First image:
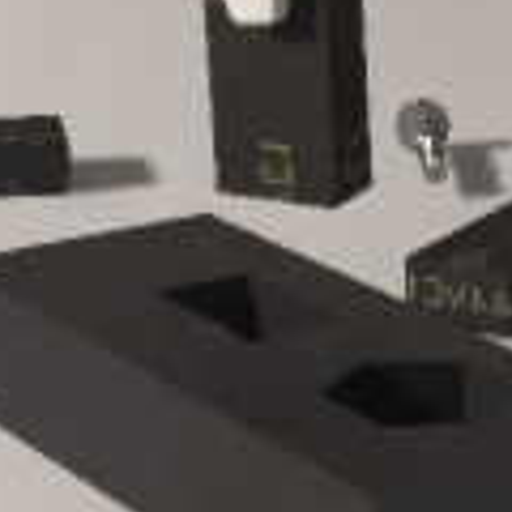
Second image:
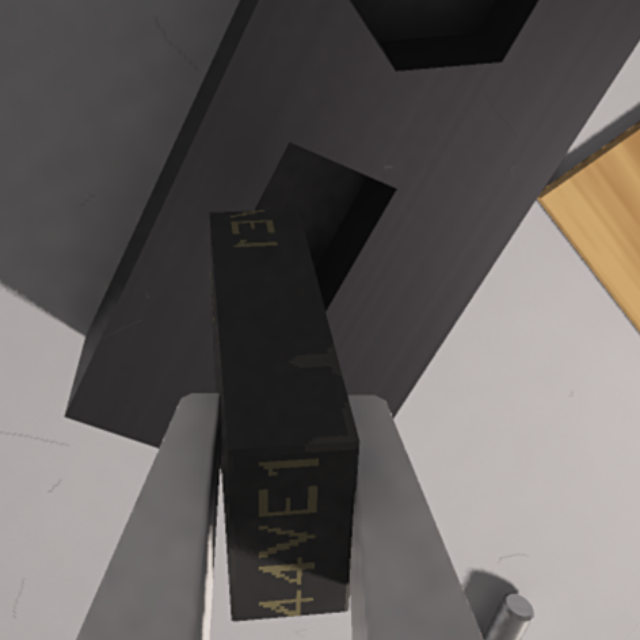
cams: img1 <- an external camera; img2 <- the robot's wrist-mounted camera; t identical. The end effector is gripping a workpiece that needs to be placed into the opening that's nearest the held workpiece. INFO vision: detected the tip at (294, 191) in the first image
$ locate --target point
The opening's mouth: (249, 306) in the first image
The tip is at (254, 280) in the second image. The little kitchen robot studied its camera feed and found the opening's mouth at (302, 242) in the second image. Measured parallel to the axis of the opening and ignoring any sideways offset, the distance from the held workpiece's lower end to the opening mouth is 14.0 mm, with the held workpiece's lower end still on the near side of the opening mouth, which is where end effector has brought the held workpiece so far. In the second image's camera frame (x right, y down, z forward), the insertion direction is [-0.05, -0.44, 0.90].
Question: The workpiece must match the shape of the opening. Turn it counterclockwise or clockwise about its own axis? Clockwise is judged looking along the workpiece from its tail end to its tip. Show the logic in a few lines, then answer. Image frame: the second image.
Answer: Across its tip, its midline runs from (211, 282) to (296, 278)
Matched to the opening, that would run from (214, 266) to (292, 293)
So it's rolled about 25° counterclockwise
Answer: Clockwise
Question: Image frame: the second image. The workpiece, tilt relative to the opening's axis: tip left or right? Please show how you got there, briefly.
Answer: Tip at (254, 280)
30 mm back along its center line: (283, 479)
If it were straight, that would be at (260, 472)
The difference has a component of 22.6 px right
At about 12.59 px/mm, that's 22.6 / 12.59 = 1.8 mm
Its tail end leans asin(1.8 / 30) = 3° that way, so its tip points left
Answer: Left
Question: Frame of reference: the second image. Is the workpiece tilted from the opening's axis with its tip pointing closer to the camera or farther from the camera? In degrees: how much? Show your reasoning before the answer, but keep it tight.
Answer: If it were straight, the workpiece would be seen about 30° from end-on
It's seen about 32° from end-on
Its tail end leans 32 - 30 = 2° farther from the camera, so its tip points closer to the camera
Answer: 2° closer
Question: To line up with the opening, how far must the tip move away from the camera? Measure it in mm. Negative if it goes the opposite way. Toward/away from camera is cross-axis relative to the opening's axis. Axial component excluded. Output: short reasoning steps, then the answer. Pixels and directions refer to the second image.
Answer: The second image: tip at (254, 280), opening at (302, 242)
The first image: tip at (294, 191), opening at (249, 306)
Let g be the gap along the axis, d the offset away from the second image's camera, and s the offset to the right in the second image
s ≈ -6.0 mm
In the second image it looks 3.4 mm out along the axis: 0.47 g + 0.88 d + 0.05 s = 3.4
In the first image it looks 14.5 mm out along the axis: 0.95 g + 0.14 d - 0.29 s = 14.5
Solving: g = 13.9 mm, d = -3.2 mm
Answer: +3.2
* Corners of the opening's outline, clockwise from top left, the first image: (153, 291), (248, 272), (349, 320), (251, 342)
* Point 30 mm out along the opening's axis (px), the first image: (249, 76)
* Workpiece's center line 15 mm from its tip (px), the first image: (287, 77)
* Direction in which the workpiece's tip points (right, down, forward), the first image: [0.08, 0.96, 0.26]
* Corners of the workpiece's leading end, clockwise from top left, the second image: (209, 210), (298, 207), (294, 343), (213, 348)
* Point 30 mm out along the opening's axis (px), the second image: (322, 391)
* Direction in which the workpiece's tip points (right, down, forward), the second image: [-0.11, -0.46, 0.88]
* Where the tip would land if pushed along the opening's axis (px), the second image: (252, 222)
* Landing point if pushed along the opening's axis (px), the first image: (294, 296)
